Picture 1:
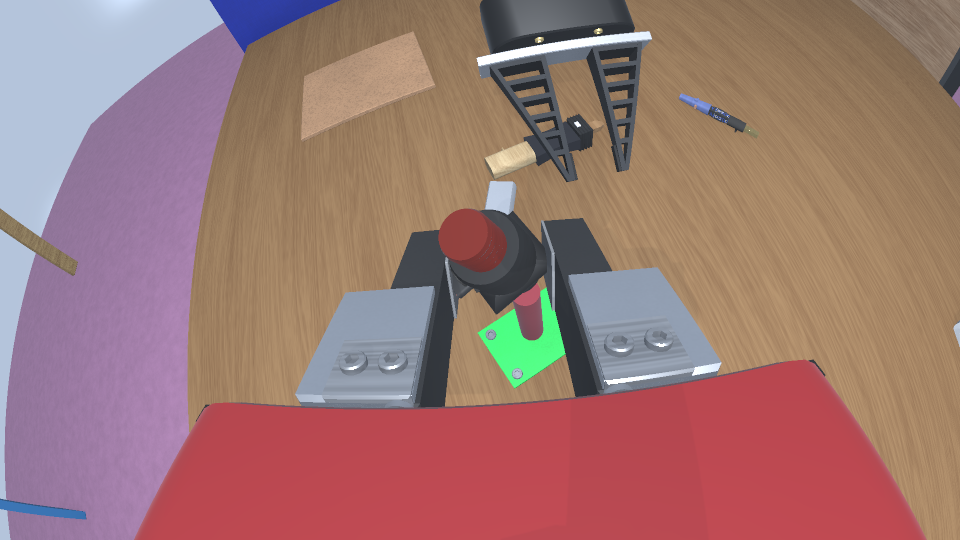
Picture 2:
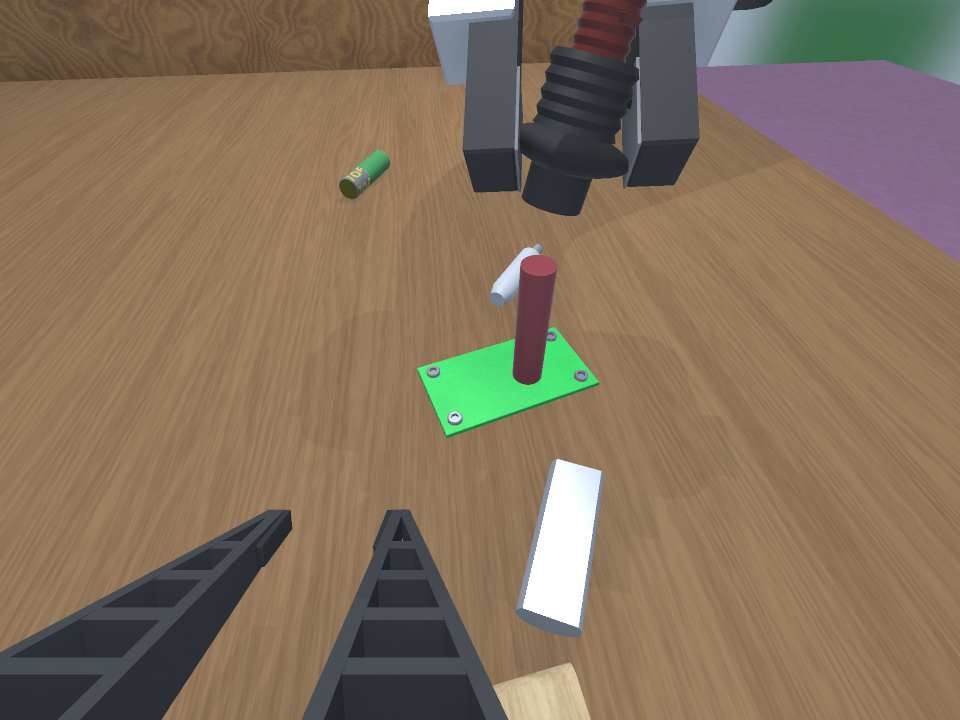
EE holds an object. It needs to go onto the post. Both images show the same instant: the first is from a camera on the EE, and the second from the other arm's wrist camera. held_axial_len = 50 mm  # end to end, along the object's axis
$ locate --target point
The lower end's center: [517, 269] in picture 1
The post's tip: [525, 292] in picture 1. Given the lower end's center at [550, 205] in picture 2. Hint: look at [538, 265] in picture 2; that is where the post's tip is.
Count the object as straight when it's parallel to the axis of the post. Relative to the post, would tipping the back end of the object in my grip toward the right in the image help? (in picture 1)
Yes

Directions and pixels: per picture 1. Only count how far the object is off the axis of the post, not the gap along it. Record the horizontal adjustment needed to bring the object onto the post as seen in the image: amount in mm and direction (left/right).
1.4 mm right

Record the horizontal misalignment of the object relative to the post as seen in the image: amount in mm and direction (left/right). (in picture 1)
1.4 mm left

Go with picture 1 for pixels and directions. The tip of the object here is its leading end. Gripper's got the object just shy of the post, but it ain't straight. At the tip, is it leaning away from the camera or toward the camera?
Away

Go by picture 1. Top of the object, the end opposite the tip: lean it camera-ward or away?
Away

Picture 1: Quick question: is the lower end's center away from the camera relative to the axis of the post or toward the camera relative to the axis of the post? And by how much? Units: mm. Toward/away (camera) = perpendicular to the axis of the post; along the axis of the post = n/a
Away, 0.4 mm

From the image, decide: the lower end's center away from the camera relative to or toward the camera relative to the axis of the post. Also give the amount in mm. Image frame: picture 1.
Away, 0.4 mm
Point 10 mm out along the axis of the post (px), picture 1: [523, 282]
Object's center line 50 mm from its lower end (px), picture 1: [463, 234]
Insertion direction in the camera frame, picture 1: [0.17, 0.43, 0.89]
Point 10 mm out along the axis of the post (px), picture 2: [541, 238]
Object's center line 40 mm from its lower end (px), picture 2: [602, 41]
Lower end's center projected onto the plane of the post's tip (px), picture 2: [543, 265]
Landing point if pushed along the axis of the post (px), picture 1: [521, 291]
